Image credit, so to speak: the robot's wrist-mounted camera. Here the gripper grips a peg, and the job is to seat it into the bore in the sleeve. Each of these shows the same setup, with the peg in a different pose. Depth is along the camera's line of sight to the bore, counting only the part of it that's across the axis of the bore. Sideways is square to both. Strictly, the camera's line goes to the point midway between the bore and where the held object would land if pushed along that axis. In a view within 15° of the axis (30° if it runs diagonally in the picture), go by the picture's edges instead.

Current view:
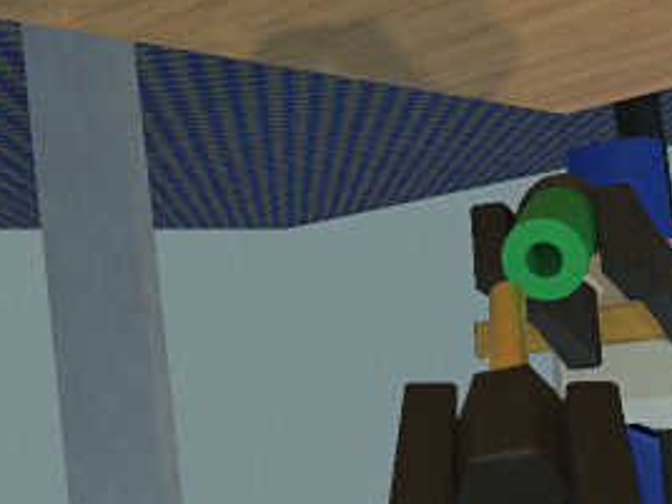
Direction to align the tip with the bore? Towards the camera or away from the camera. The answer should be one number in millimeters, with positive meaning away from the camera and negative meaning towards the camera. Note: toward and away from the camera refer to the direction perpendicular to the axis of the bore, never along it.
-6
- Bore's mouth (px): (544, 259)
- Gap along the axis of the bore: 13 mm

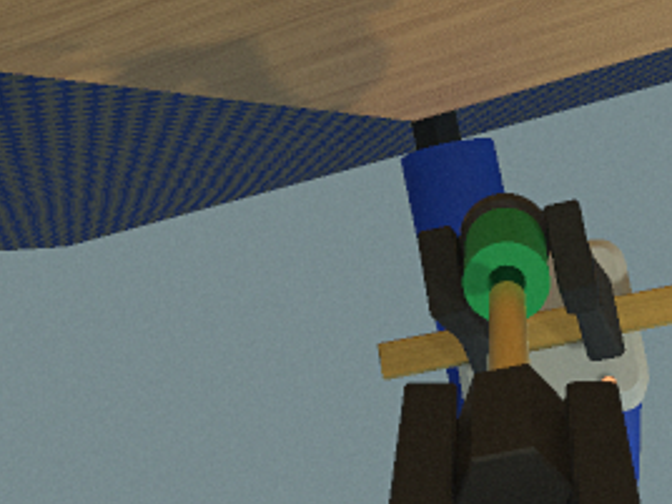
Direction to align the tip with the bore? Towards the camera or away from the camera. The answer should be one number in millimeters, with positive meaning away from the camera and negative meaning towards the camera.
0
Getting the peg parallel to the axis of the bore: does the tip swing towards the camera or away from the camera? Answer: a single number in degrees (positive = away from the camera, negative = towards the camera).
0
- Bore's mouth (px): (506, 283)
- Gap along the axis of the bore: 8 mm

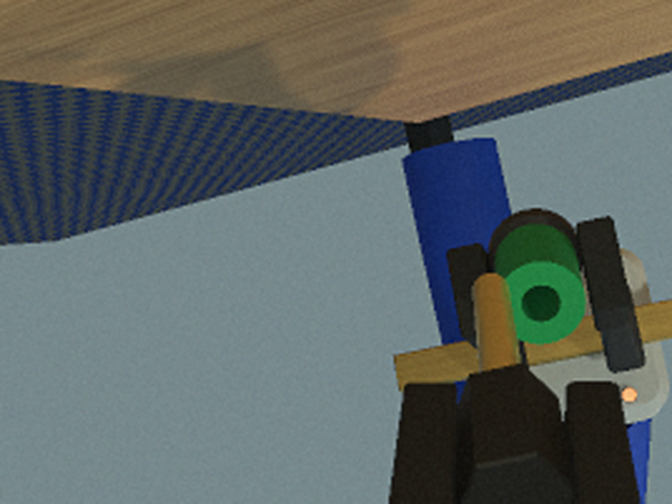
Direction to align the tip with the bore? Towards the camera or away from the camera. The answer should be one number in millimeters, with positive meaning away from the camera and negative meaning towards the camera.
4
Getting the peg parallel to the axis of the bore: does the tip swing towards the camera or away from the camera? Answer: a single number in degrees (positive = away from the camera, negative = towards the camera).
2
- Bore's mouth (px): (541, 303)
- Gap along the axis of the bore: 1 mm

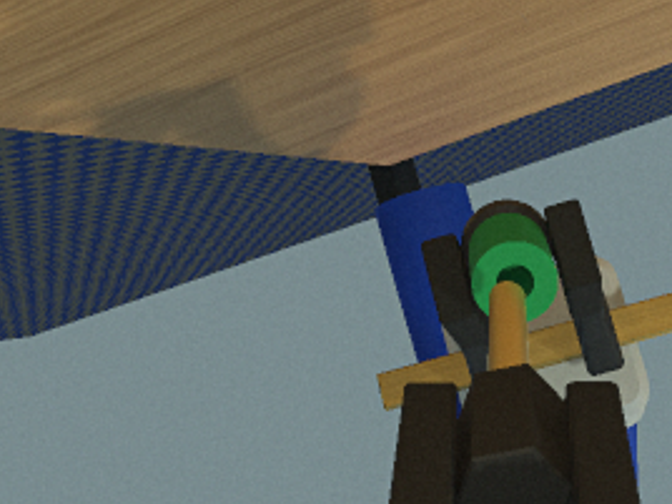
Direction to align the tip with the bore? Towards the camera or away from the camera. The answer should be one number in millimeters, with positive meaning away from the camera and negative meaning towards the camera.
0
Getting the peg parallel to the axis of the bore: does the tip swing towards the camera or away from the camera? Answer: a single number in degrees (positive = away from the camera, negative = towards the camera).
3
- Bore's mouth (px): (515, 283)
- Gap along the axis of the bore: 10 mm

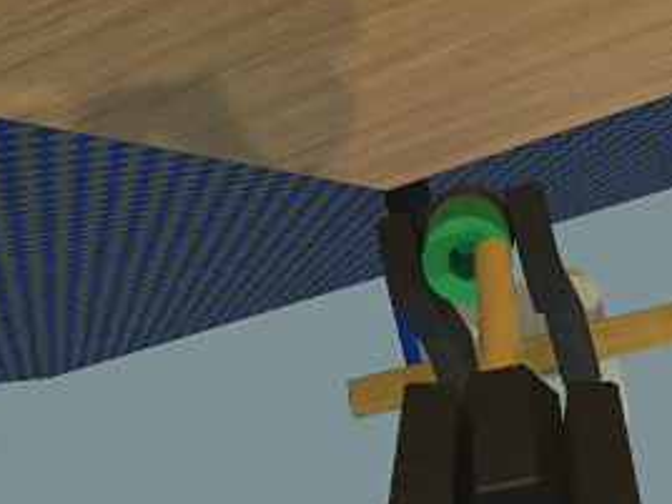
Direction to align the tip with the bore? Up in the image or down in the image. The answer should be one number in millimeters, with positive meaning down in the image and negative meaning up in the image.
2
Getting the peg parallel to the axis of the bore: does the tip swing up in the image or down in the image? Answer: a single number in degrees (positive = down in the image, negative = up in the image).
17
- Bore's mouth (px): (467, 260)
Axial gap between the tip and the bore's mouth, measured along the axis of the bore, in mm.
Hard to tell from nearly end-on: roughly 0 to 14 mm. A side view would help.

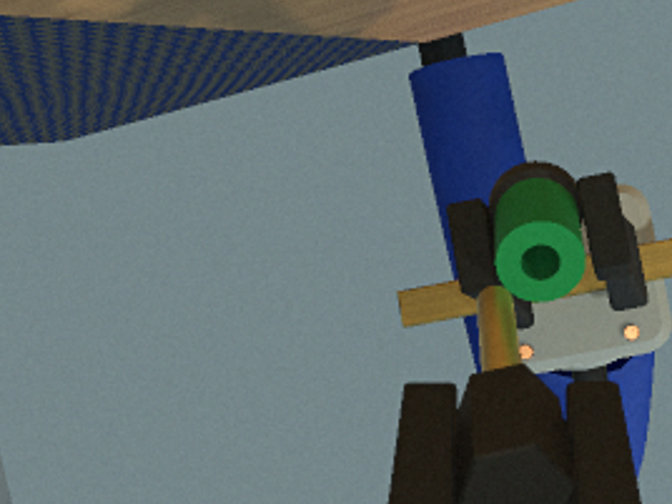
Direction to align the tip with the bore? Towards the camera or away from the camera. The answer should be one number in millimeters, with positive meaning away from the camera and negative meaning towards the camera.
-6
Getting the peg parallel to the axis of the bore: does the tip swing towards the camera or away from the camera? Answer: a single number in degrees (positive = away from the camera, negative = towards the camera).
-7
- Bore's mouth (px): (540, 262)
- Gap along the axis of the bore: 4 mm

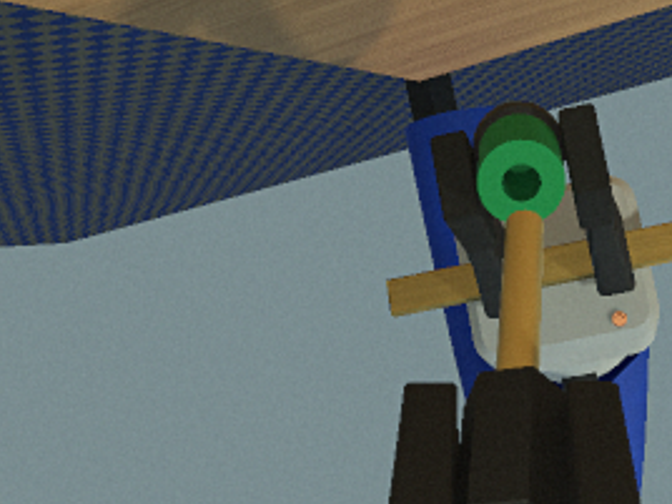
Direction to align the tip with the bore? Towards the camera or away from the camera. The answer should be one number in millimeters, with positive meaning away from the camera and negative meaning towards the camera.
-4
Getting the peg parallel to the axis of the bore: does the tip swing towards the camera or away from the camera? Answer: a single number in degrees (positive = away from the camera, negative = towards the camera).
18
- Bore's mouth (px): (521, 182)
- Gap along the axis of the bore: 16 mm

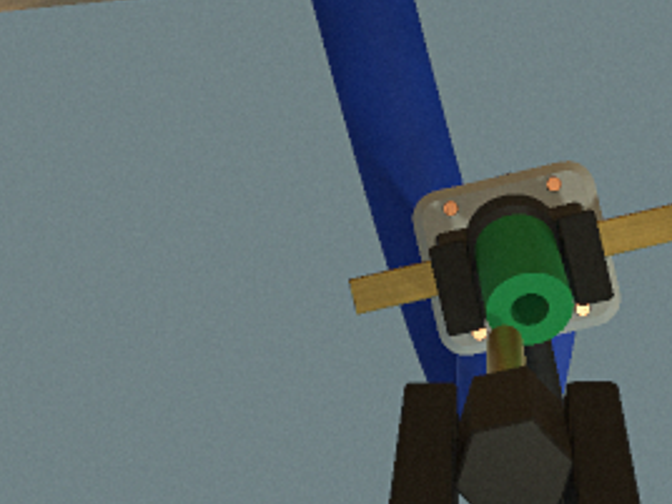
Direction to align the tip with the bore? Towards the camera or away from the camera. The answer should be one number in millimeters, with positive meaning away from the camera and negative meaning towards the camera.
-3
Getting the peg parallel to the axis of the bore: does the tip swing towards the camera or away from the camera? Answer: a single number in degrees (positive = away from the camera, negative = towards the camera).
-24
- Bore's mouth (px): (529, 309)
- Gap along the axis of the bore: 5 mm
